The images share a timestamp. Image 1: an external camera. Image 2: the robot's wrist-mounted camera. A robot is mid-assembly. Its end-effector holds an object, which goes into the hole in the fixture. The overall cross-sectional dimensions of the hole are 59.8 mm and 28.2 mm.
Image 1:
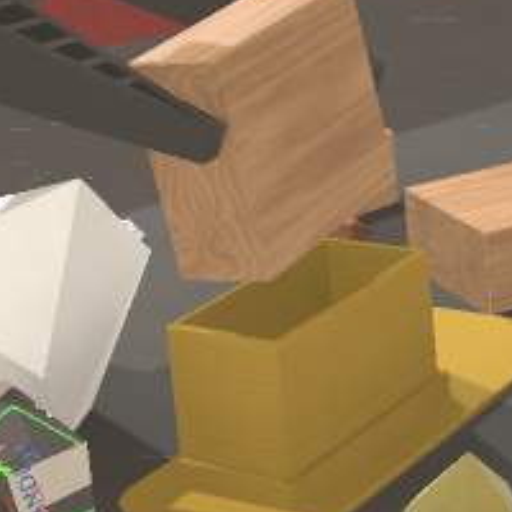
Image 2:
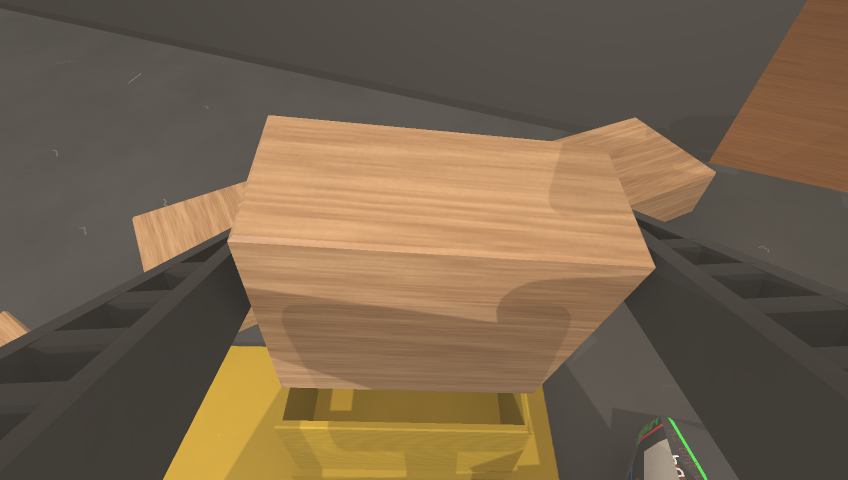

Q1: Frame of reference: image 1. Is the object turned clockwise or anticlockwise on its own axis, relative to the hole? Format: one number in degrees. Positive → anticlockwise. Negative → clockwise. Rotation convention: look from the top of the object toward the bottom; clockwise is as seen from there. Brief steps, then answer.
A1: Across its bottom, its midline runs from (254,229) to (335,229)
Matched to the hole, that would run from (255,228) to (334,230)
So it's rolled about 2° anticlockwise
Answer: 2
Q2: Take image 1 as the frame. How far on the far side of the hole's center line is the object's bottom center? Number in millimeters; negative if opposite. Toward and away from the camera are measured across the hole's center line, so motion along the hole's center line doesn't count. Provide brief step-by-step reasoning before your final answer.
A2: Image 1: bottom at (294,229), hole at (302,285)
Image 2: bottom at (411,339), hole at (406,369)
Let g be the gap along the axis, d the offset away from image 1's camera, and s the offset to the right in image 1
s ≈ -0.6 mm
In image 1 it looks 13.6 mm out along the axis: 0.94 g + 0.34 d = 13.6
In image 2 it looks 1.4 mm across the axis (right is positive): -0.82 d - 0.57 s = 1.4
Solving: g = 14.9 mm, d = -1.3 mm
Answer: -1.3
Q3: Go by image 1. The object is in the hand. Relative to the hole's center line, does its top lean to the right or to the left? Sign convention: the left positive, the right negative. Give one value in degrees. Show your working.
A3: Bottom at (294,229)
50 mm back along its center line: (245,34)
If it were straight, that would be at (274,27)
The difference has a component of 30.0 px to the left
At about 4.3 px/mm, that's 30.0 / 4.3 = 7.0 mm
Its top leans asin(7.0 / 50) = 8° that way, so its bottom points to the right
Answer: 8
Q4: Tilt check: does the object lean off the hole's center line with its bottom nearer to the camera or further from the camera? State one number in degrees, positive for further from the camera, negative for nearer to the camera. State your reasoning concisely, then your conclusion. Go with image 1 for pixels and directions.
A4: If it were straight, the object would be seen about 72° from end-on
It's seen about 70° from end-on
Its top leans 72 - 70 = 2° nearer to the camera, so its bottom points further from the camera
Answer: 2
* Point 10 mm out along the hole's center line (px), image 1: (298,246)
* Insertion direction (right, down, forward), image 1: [0.07, 0.98, 0.18]
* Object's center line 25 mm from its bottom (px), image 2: (424,286)
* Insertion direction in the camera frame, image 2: [-0.02, 0.68, 0.73]
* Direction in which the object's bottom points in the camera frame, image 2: [-0.13, 0.61, 0.78]
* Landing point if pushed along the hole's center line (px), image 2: (411,368)
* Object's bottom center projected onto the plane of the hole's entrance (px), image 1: (299,288)
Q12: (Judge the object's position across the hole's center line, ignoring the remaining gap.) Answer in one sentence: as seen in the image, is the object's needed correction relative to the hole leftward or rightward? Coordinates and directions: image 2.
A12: Its needed correction is leftward.
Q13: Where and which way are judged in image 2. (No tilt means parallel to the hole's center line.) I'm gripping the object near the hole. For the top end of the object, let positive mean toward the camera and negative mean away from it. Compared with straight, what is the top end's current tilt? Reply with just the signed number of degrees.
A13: 6
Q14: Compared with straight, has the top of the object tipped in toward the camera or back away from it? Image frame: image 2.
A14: It has tipped 6 degrees in toward the camera.
